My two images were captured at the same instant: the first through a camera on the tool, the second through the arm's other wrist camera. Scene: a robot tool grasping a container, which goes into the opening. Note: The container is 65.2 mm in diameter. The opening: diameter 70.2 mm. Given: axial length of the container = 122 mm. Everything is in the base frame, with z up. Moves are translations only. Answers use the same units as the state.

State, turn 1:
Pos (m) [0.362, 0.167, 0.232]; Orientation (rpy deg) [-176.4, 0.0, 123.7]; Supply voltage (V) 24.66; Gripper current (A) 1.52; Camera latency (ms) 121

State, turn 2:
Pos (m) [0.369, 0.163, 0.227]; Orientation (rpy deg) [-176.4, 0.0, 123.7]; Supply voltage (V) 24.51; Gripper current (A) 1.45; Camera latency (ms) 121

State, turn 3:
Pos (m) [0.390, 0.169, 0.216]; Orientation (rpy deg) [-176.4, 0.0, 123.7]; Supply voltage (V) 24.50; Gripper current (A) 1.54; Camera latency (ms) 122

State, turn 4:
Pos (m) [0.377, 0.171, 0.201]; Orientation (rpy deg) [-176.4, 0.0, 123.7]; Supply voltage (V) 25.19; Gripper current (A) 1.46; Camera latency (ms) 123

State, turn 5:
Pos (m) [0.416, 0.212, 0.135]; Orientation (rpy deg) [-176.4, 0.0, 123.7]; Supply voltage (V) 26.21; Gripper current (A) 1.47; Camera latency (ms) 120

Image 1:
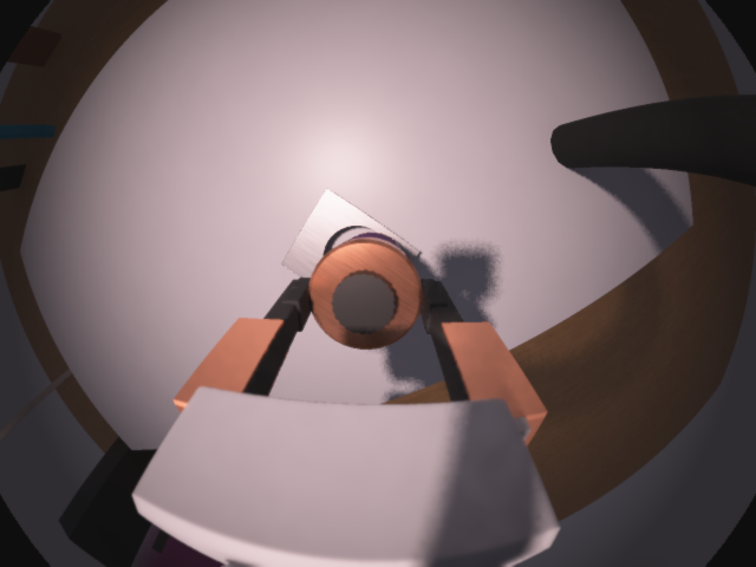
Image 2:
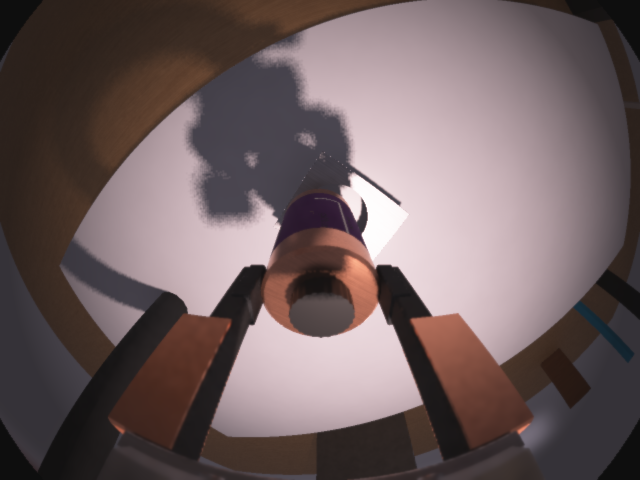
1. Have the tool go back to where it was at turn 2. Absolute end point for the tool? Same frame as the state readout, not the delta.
[0.369, 0.163, 0.227]
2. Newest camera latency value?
120 ms
